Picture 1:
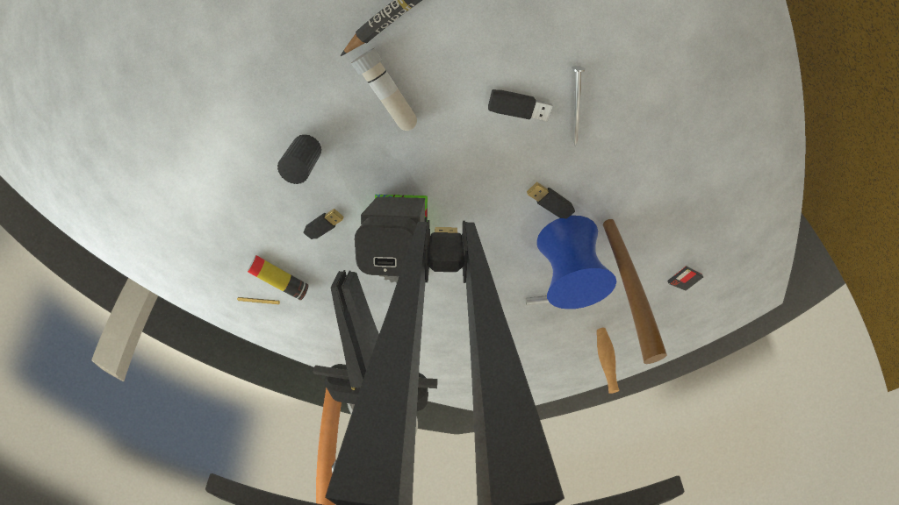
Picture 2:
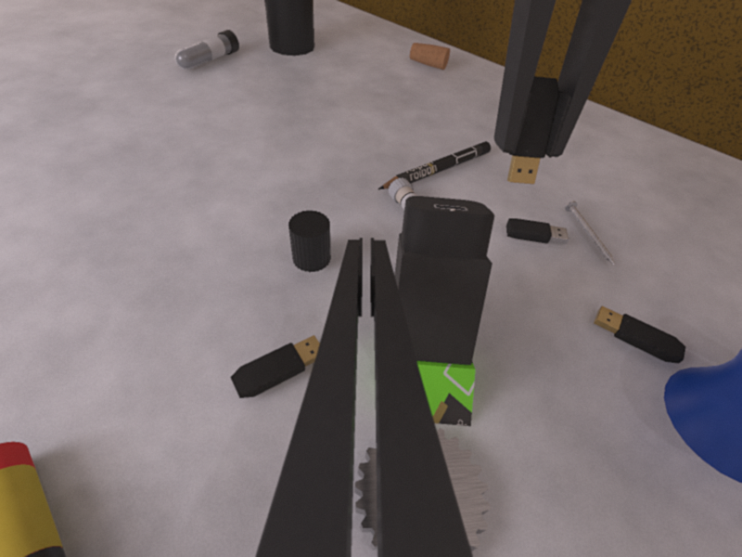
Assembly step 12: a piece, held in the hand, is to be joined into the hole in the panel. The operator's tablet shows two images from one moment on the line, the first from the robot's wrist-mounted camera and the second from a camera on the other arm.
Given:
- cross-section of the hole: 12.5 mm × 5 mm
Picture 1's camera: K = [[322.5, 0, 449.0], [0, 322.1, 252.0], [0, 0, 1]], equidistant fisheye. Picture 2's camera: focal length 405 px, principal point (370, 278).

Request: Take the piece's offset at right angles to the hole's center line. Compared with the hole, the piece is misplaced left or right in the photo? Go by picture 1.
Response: Right
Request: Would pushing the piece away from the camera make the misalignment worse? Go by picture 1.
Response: No
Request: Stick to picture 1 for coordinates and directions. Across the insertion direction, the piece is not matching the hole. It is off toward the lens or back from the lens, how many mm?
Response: Toward the lens, 32 mm.
